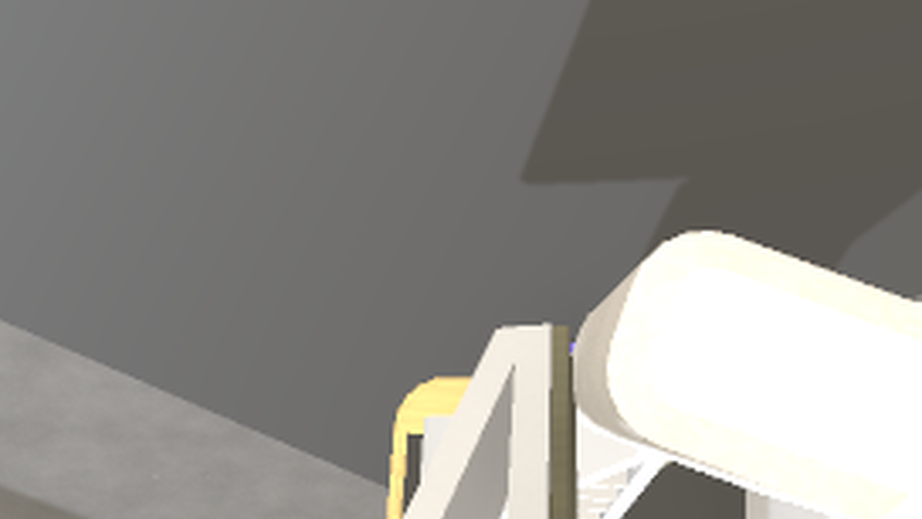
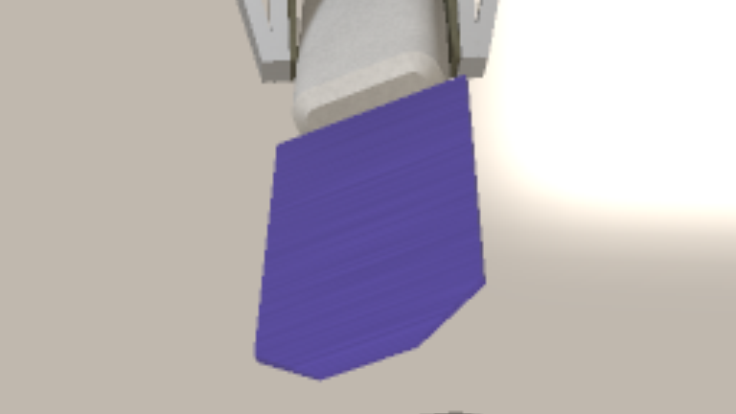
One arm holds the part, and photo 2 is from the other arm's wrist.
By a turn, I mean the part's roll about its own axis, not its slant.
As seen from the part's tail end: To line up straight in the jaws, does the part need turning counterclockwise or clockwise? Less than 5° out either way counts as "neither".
counterclockwise

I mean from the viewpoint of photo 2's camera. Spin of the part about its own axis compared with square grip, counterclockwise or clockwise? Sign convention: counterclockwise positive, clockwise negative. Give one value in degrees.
24

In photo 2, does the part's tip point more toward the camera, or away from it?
toward
